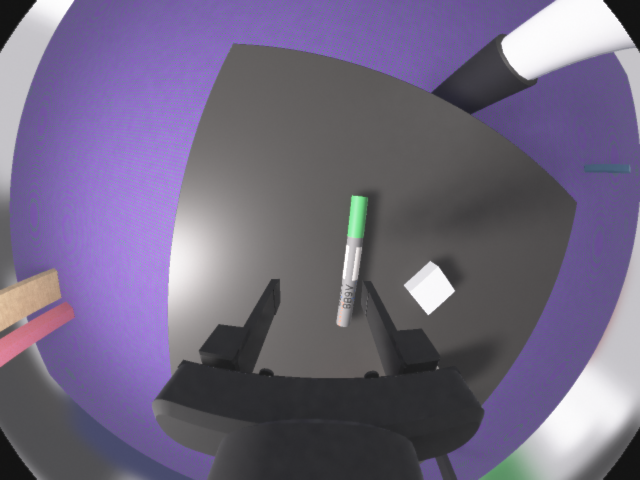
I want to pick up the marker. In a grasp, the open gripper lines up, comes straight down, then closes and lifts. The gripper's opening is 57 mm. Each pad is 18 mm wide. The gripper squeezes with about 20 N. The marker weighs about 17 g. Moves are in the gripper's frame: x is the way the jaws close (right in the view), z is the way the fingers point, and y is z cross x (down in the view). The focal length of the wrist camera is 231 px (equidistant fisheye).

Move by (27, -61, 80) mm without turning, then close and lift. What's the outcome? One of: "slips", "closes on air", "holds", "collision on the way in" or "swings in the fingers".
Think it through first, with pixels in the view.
Open fingertips: (321, 199) and (378, 201)
Their height above the table: 7 mm
Way in: clear.
The fingers overlap it by 9 mm from their tips.
Width at the pads: 15 mm
Once gripped, the pads press on it head-on.
Weight: about 17 g
Center of mass: (351, 264), 64 mm horizontally from the middle of where it's gripped
The pads can hold that.
Answer: holds

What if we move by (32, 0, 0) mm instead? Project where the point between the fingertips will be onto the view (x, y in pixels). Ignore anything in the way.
(366, 292)

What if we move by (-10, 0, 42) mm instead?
(310, 272)

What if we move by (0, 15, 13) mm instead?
(320, 302)

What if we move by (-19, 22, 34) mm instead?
(299, 298)
